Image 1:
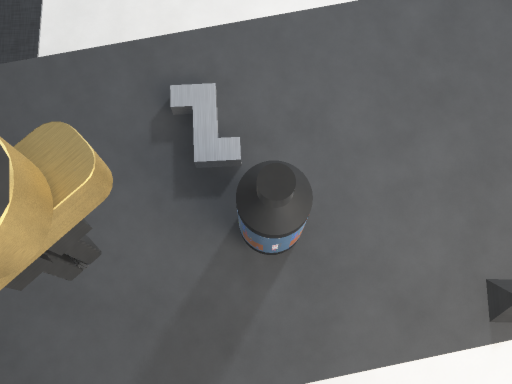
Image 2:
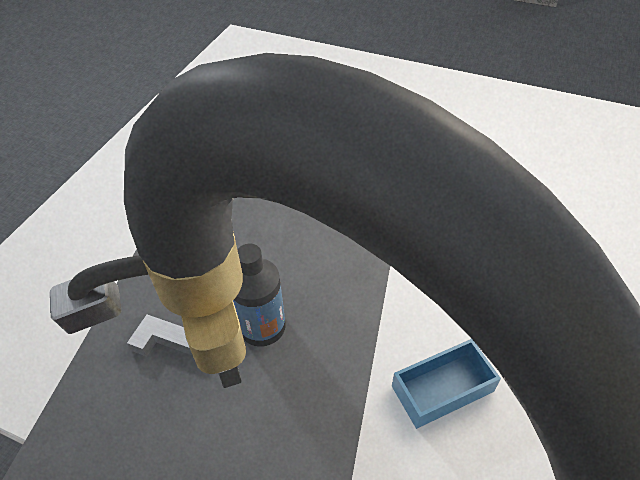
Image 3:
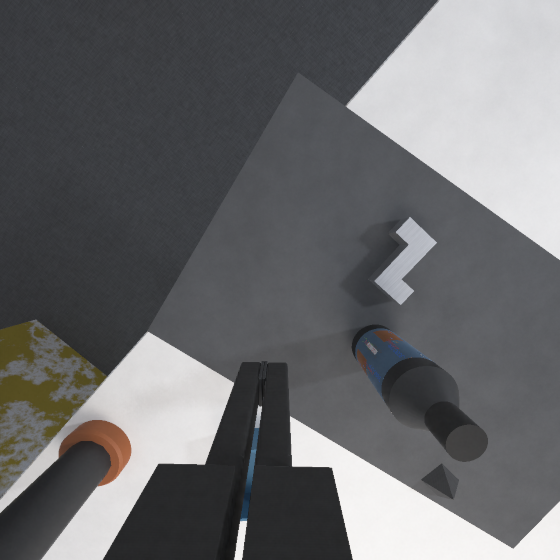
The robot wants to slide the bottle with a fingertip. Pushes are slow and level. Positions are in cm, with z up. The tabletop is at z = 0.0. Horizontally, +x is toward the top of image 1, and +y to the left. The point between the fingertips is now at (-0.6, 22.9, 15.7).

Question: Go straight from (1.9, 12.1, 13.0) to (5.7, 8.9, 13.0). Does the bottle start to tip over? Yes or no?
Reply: Yes
